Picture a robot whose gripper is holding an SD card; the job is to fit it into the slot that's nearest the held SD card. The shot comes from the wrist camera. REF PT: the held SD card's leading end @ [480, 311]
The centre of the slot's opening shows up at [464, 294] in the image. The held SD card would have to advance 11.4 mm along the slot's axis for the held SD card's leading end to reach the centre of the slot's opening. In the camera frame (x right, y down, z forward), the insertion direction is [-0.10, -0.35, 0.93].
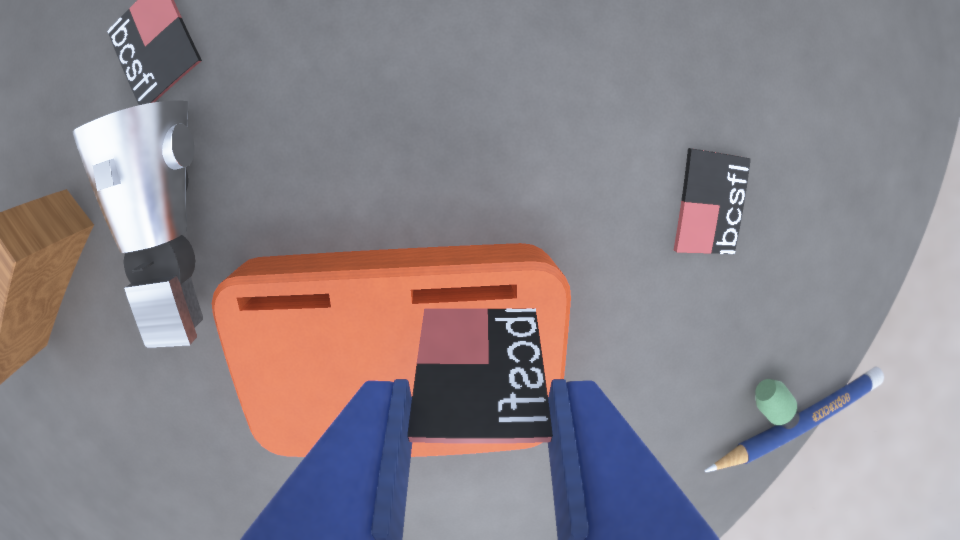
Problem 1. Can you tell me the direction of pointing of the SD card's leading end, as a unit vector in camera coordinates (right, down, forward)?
[0.00, -0.61, 0.79]

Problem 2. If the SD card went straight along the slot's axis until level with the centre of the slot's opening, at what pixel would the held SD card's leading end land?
[475, 291]

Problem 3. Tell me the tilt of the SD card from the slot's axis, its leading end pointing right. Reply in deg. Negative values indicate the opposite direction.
+8

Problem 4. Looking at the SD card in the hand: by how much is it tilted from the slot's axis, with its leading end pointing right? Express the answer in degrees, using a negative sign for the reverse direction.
+8

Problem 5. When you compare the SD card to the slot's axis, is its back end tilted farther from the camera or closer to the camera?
Farther

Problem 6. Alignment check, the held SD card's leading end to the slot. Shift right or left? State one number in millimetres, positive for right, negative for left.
-3

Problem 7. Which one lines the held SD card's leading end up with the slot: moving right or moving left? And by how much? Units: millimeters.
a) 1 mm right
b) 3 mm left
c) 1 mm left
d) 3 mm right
b
